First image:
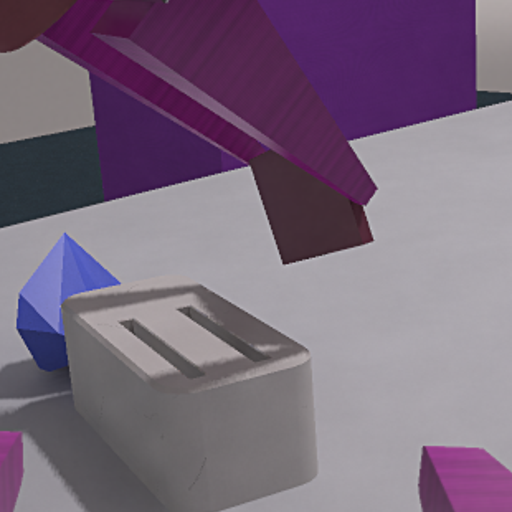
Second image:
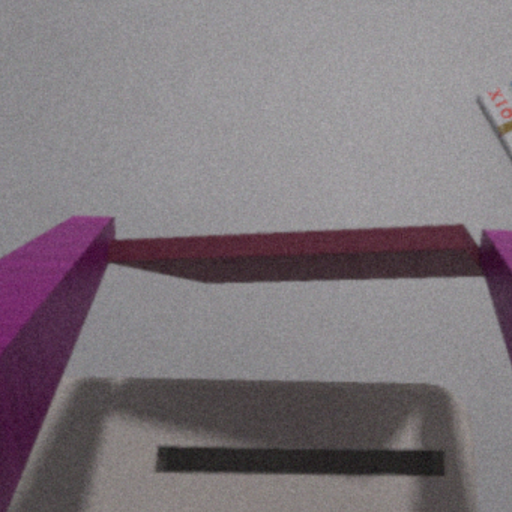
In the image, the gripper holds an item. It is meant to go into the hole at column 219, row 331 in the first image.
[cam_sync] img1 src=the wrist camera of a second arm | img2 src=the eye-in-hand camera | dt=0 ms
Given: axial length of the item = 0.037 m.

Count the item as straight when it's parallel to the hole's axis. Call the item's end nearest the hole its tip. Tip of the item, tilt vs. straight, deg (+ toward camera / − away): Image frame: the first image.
15°
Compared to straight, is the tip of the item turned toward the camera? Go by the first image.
Yes
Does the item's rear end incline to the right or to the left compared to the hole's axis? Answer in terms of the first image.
Left
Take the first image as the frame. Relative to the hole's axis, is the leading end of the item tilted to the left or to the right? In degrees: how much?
14° right
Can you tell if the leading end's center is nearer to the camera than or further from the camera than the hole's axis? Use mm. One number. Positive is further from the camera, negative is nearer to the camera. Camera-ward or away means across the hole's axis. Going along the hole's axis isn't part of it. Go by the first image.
+10.3
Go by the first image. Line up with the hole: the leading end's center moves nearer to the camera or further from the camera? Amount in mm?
10.3 mm nearer
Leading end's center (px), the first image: [325, 254]
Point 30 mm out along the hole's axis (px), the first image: [211, 238]
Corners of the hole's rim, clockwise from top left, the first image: [175, 307], [189, 304], [270, 357], [255, 361]
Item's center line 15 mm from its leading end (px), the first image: [310, 209]
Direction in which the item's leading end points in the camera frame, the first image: [0.31, 0.95, 0.07]
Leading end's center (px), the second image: [340, 271]
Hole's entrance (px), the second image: [302, 461]
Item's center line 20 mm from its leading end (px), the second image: [308, 258]
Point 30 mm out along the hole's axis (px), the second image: [304, 466]
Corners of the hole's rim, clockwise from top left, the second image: [157, 446], [444, 451], [445, 476], [154, 473]
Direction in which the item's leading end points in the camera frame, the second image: [0.27, 0.28, 0.92]
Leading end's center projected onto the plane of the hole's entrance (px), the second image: [334, 290]
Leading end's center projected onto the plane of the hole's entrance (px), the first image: [328, 312]
